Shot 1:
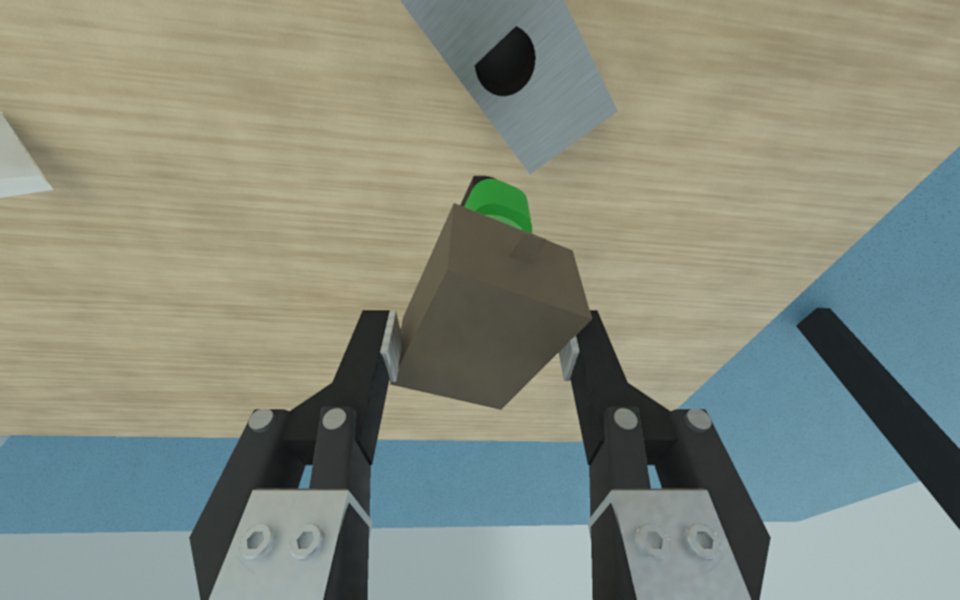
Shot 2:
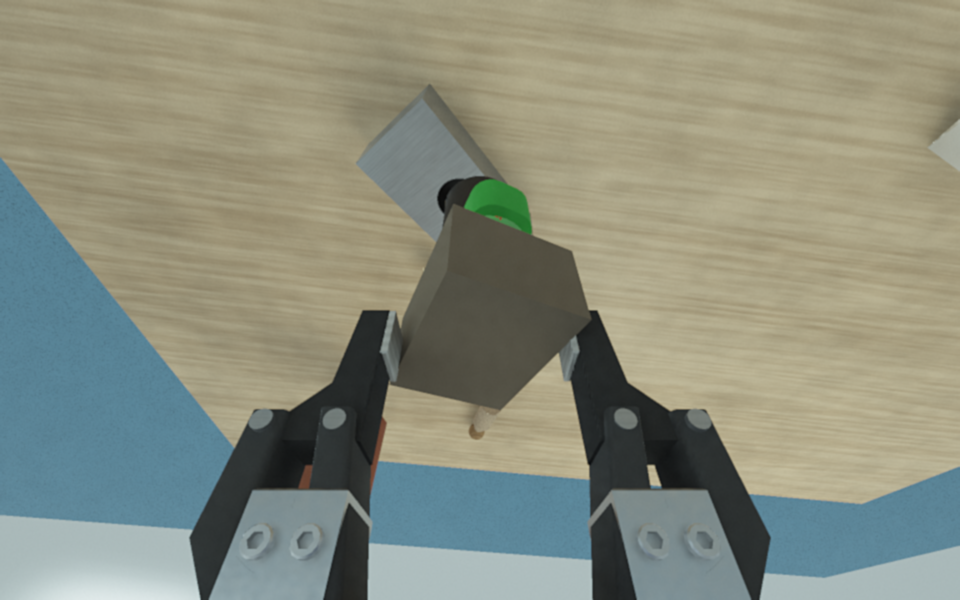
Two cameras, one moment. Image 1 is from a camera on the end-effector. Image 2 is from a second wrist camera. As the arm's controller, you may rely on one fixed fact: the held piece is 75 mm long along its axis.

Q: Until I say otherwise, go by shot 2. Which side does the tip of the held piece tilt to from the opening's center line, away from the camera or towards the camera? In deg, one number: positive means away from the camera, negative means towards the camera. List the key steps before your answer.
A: If it were straight, the held piece would be seen about 29° from end-on
It's seen about 31° from end-on
Its rear end leans 31 - 29 = 2° away from the camera, so its tip points towards the camera
Answer: -2
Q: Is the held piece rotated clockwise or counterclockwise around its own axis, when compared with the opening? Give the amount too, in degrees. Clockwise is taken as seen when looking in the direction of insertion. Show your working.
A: Across its tip, its midline runs from (455, 197) to (502, 216)
Matched to the opening, that would run from (463, 188) to (495, 224)
So it's rolled about 27° counterclockwise
Answer: Counterclockwise, 27 deg
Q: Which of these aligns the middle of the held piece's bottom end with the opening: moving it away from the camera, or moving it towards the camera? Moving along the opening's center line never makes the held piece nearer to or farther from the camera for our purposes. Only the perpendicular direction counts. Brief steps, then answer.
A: Shot 2: tip at (479, 207), opening at (460, 201)
Shot 1: tip at (480, 206), opening at (505, 62)
Let g be the gap along the axis, d the offset away from shot 2's camera, and s the offset to the right in shot 2
s ≈ 9.6 mm
In shot 2 it looks 1.1 mm out along the axis: 0.48 g + 0.88 d - 0.04 s = 1.1
In shot 1 it looks 42.3 mm out along the axis: 0.26 g - 0.84 d - 0.48 s = 42.3
Solving: g = 67.3 mm, d = -35.0 mm
Answer: Away
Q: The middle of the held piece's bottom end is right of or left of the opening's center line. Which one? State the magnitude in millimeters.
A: Right, 9.6 mm
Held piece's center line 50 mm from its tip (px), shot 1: (480, 290)
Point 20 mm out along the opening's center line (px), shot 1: (509, 76)
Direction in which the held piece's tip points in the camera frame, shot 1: [0.00, -0.73, 0.69]
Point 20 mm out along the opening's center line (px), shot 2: (458, 218)
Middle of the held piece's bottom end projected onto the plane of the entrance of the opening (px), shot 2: (484, 143)
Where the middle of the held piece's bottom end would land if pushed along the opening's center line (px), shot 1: (475, 137)
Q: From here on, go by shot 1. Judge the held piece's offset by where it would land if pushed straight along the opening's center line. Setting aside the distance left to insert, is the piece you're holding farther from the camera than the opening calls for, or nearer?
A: Farther
